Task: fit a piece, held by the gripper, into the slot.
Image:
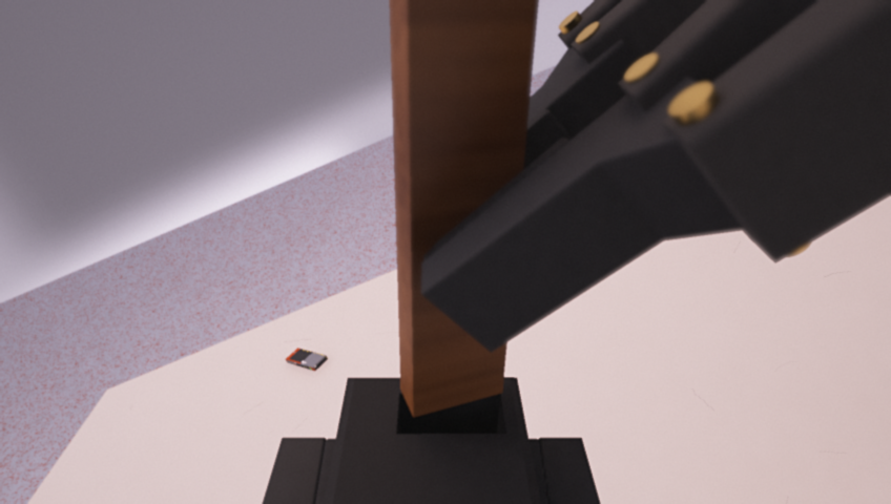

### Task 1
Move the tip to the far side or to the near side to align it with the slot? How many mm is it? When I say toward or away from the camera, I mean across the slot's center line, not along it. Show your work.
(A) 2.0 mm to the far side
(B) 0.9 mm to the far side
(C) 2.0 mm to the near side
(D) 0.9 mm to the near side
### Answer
Tip at (451,393), slot at (450,412)
Gap along the axis ≈ 3.3 mm
Pushed straight in, it lands at (451,405)
Its miss has a component of 7.5 px to the far side
Scale that way ≈ 3.67 px/mm
Offset = 7.5 / 3.67 = 2.0 mm
Answer: C

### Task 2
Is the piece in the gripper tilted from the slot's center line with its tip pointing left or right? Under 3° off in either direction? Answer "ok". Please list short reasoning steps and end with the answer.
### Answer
Tip at (451,393)
50 mm back along its center line: (458,160)
If it were straight, that would be at (458,164)
The difference has a component of 0.5 px right
At about 6.26 px/mm, that's 0.5 / 6.26 = 0.1 mm
Its rear end leans asin(0.1 / 50) = 0° that way
Answer: ok

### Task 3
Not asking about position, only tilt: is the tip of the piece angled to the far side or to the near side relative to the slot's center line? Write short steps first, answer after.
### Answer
Tip at (451,393)
50 mm back along its center line: (458,160)
If it were straight, that would be at (458,164)
The difference has a component of 4.1 px to the far side
At about 2.3 px/mm, that's 4.1 / 2.3 = 1.8 mm
Its rear end leans asin(1.8 / 50) = 2° that way, so its tip points to the near side
Answer: Near side

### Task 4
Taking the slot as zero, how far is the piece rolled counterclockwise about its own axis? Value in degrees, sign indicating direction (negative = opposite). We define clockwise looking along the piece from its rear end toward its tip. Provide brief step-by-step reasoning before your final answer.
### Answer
Across its tip, its midline runs from (410,404) to (490,383)
Matched to the slot, that would run from (408,393) to (494,393)
So it's rolled about 20° counterclockwise
Answer: 20

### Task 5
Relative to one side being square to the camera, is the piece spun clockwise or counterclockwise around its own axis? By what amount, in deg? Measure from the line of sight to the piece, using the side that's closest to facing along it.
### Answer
Counterclockwise, 23°

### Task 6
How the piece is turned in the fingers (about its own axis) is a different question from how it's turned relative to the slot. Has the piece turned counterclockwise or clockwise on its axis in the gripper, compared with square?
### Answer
Counterclockwise

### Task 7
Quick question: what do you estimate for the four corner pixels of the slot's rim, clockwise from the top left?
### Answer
(399,393), (500,393), (506,433), (396,434)

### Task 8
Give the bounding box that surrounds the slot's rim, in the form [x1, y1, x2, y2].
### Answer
[396, 393, 506, 434]

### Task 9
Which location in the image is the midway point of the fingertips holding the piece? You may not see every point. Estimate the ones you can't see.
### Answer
(454,263)

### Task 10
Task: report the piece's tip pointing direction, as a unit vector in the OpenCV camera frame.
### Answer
[-0.02, 0.88, 0.48]

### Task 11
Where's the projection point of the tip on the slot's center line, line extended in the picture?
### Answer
(451,401)
